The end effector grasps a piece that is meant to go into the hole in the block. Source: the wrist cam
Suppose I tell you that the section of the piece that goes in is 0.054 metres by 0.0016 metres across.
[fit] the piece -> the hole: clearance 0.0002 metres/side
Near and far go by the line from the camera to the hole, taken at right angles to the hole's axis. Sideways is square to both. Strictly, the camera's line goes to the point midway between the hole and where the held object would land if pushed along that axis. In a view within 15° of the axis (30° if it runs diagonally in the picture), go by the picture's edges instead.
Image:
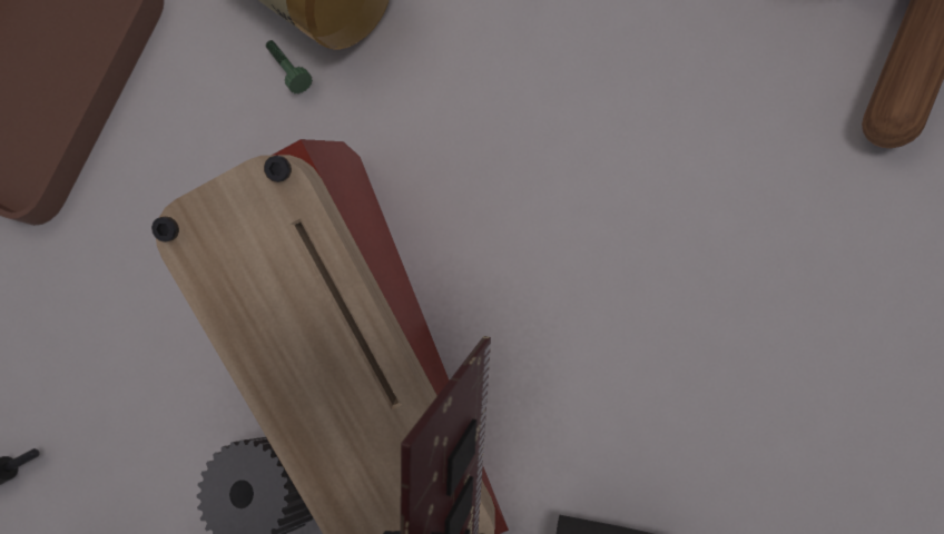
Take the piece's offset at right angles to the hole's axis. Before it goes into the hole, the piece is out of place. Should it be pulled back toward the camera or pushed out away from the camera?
Pulled back

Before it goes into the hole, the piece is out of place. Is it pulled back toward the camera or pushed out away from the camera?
Pushed out

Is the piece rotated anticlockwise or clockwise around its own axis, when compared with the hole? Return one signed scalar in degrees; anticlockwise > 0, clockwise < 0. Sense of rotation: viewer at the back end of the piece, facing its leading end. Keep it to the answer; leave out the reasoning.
-31

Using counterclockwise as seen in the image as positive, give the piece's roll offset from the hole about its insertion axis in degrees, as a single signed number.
-31

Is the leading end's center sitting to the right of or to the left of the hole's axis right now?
Right

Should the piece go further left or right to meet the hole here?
left

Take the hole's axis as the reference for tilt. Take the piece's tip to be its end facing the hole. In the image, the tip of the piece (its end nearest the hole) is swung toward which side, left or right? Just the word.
right

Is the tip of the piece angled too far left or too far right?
Too far right

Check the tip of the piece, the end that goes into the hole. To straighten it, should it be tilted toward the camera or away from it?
Away from it

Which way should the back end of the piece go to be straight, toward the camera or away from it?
Toward the camera, by 13°.

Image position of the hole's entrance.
[347, 316]

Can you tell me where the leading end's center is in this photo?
[480, 444]

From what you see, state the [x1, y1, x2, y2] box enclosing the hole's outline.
[293, 223, 398, 405]

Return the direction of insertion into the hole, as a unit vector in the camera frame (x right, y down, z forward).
[0.07, -0.19, 0.98]

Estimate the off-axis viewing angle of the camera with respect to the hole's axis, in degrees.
22

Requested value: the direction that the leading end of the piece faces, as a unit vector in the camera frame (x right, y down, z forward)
[0.34, -0.30, 0.89]

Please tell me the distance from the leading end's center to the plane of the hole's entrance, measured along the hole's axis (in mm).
24

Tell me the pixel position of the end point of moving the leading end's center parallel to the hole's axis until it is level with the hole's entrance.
[484, 400]

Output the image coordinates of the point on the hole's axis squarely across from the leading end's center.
[319, 345]

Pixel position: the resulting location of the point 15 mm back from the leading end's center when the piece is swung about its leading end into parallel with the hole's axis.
[477, 480]
